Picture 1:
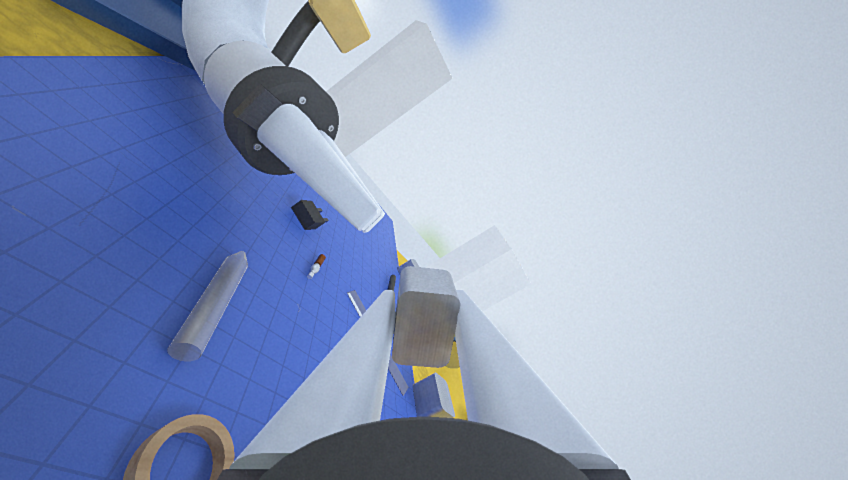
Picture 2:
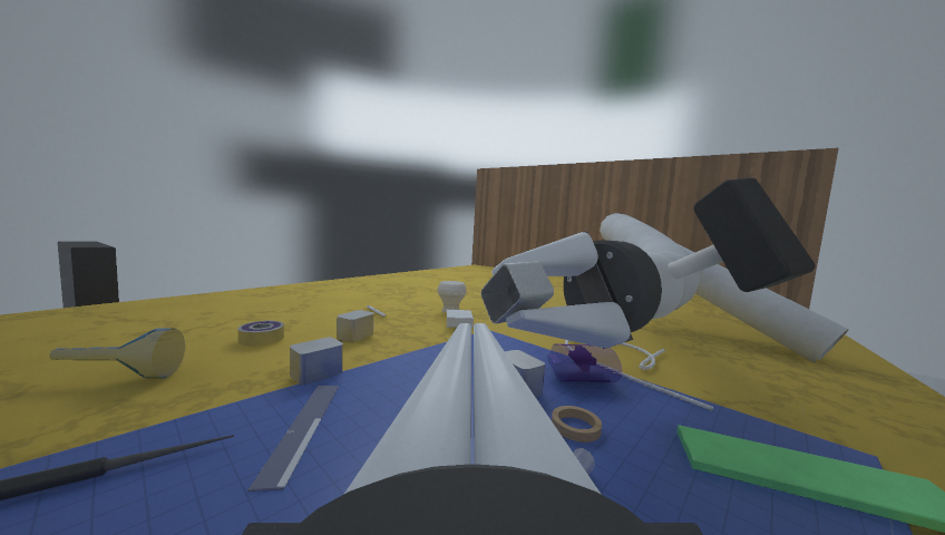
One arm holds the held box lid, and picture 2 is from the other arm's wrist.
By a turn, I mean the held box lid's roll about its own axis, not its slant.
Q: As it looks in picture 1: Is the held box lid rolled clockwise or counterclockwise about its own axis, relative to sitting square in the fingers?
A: Clockwise
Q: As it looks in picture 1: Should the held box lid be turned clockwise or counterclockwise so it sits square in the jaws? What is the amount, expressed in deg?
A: 8 degrees counterclockwise
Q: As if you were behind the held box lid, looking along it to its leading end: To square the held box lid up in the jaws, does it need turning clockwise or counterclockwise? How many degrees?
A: 8 degrees counterclockwise
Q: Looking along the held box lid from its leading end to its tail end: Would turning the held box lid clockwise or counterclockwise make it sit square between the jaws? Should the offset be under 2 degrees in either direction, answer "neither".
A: Clockwise
